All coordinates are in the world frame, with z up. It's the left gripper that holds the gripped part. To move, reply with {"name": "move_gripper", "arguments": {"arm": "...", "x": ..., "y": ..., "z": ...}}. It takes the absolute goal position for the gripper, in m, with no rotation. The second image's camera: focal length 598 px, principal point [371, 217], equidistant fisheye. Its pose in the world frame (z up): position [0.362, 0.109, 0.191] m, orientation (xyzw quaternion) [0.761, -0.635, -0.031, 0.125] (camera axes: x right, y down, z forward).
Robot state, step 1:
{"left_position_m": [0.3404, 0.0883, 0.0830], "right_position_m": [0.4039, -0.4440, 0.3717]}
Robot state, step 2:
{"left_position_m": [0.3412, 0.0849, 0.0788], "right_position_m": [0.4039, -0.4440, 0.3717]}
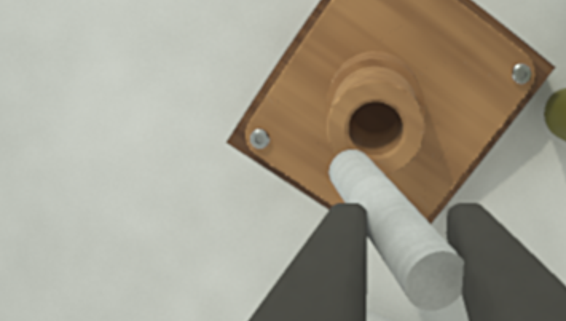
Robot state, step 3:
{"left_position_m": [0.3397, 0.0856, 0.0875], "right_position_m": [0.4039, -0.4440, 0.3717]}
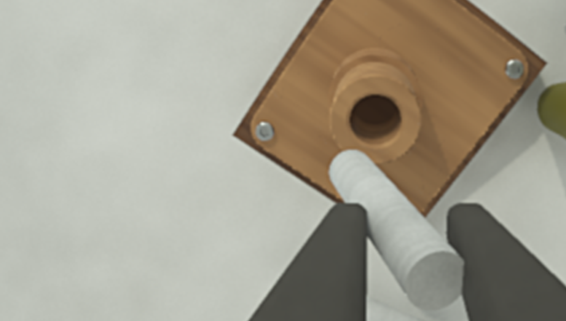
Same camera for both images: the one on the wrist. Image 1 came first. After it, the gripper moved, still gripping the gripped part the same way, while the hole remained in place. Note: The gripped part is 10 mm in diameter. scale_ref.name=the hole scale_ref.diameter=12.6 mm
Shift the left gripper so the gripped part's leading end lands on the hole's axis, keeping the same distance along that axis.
{"name": "move_gripper", "arguments": {"arm": "left", "x": 0.3498, "y": 0.0820, "z": 0.0896}}

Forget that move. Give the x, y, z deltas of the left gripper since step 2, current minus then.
[-0.0015, 0.0007, 0.0087]
